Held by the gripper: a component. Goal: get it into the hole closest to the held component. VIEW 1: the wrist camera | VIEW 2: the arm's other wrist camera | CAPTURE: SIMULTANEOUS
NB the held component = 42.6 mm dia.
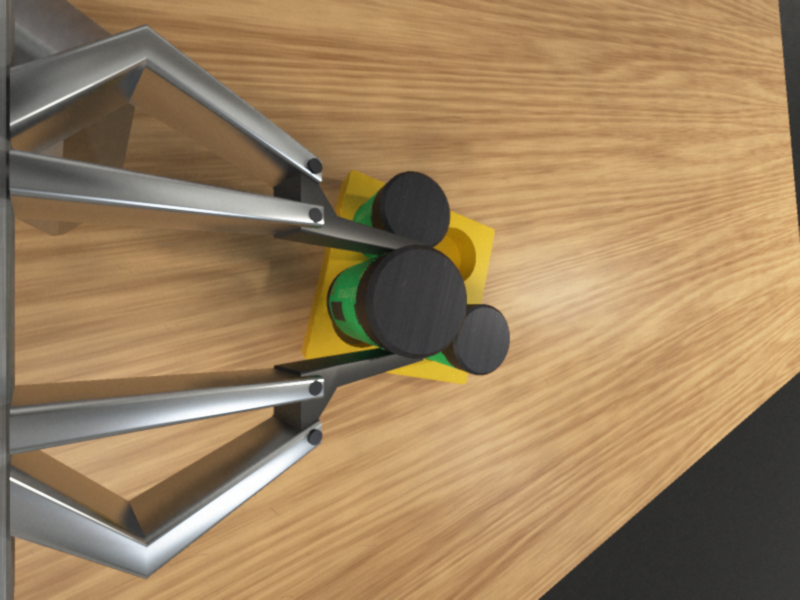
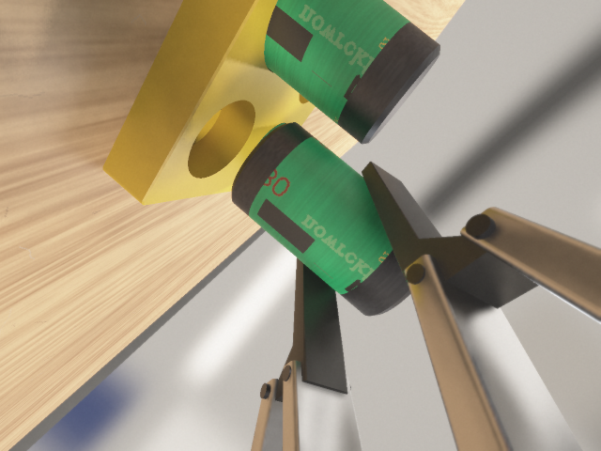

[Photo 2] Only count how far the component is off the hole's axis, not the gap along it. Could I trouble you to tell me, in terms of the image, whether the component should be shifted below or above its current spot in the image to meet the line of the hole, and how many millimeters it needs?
Below, 4 mm

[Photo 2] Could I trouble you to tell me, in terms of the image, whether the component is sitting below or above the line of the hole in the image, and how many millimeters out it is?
Above, 4 mm

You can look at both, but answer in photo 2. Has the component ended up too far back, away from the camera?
No

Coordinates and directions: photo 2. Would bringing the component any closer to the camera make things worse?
Yes

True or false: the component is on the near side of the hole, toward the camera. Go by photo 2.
True
